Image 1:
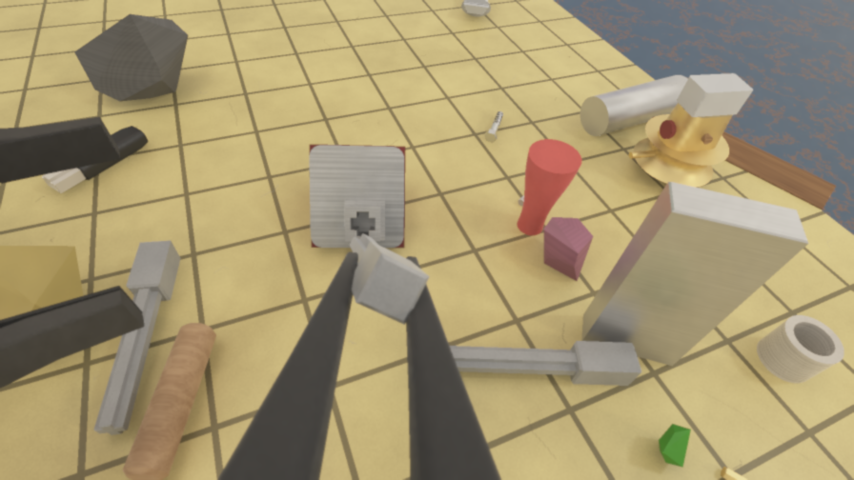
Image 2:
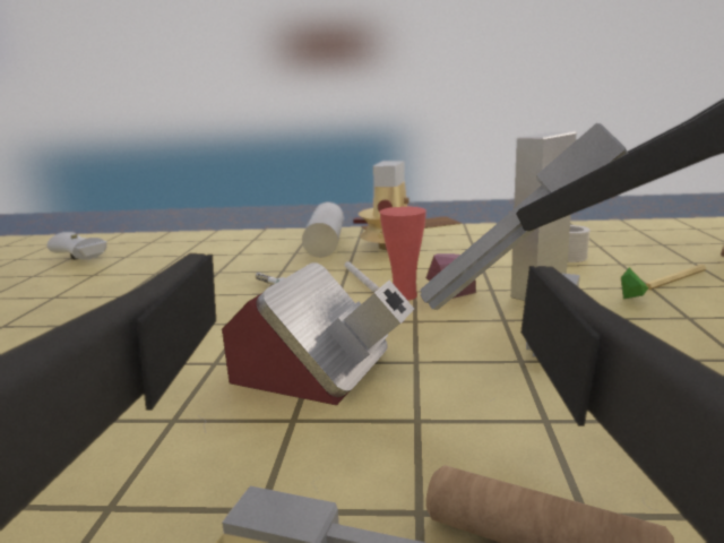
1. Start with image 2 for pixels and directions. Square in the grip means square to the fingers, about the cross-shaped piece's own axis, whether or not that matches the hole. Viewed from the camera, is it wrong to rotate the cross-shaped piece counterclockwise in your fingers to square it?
No
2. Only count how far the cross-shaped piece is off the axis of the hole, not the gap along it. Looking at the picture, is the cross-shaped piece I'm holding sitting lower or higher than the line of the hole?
lower
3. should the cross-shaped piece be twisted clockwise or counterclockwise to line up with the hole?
counterclockwise
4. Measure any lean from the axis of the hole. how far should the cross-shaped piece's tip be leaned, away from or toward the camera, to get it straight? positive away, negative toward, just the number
+8°
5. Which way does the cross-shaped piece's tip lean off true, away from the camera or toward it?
Toward
